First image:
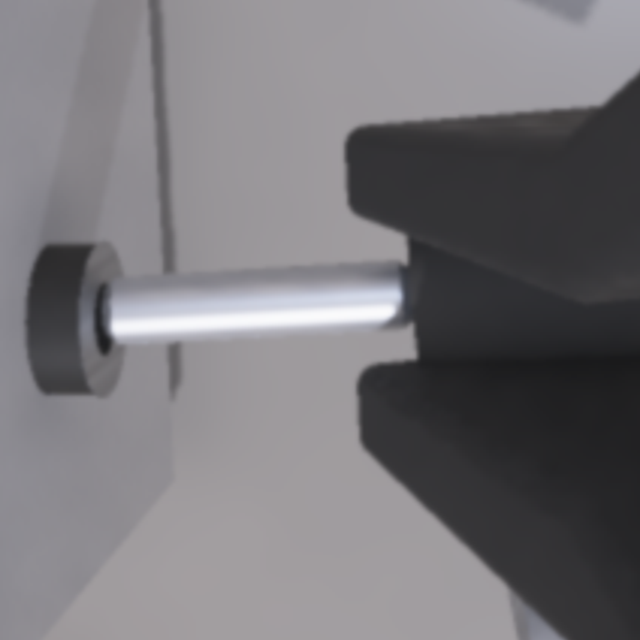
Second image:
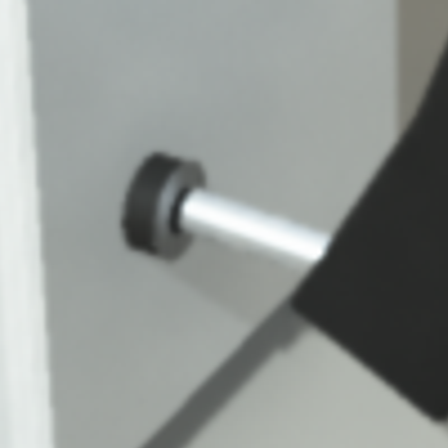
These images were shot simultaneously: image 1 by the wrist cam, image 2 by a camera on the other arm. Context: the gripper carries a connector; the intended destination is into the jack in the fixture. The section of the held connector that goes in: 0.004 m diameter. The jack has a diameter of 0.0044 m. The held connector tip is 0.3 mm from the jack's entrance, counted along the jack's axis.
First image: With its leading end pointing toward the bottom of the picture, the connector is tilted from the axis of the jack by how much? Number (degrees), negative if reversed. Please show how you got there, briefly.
Leading end at (108, 311)
20 mm back along its center line: (447, 291)
If it were straight, that would be at (446, 313)
The difference has a component of 22.1 px toward the top of the picture
At about 17.8 px/mm, that's 22.1 / 17.8 = 1.2 mm
Its tail end leans asin(1.2 / 20) = 3° that way, so its leading end points toward the bottom of the picture
Answer: 3
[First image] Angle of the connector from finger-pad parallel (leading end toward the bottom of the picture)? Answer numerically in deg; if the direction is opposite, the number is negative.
2
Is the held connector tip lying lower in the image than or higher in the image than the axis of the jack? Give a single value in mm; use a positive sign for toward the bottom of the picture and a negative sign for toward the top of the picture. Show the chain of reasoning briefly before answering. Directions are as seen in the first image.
Leading end at (108, 311), jack at (104, 319)
Gap along the axis ≈ 0.3 mm
Pushed straight in, it lands at (103, 311)
Its miss has a component of 7.7 px toward the top of the picture
Scale that way ≈ 16.97 px/mm
Offset = 7.7 / 16.97 = 0.5 mm
Answer: -0.5
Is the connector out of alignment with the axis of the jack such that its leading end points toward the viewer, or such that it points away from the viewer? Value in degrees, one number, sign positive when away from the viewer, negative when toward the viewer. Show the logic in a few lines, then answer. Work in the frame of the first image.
If it were straight, the connector would be seen about 73° from end-on
It's seen about 78° from end-on
Its tail end leans 78 - 73 = 5° away from the viewer, so its leading end points toward the viewer
Answer: -5
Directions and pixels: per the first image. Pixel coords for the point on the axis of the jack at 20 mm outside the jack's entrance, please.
(441, 321)
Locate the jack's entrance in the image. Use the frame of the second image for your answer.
(180, 210)
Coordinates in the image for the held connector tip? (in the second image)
(186, 208)
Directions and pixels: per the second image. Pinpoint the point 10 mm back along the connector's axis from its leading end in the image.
(287, 243)
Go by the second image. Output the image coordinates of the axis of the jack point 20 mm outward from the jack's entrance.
(381, 267)
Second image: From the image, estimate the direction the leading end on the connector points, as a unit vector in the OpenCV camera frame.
[-0.87, -0.34, 0.36]
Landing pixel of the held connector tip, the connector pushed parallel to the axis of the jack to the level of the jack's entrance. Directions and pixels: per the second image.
(183, 207)
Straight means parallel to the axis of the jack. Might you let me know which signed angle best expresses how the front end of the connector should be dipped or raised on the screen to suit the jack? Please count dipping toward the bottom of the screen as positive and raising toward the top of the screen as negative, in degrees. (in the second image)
+4°
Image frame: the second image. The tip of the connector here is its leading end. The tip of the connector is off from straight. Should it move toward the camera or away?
away
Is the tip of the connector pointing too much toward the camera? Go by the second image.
Yes
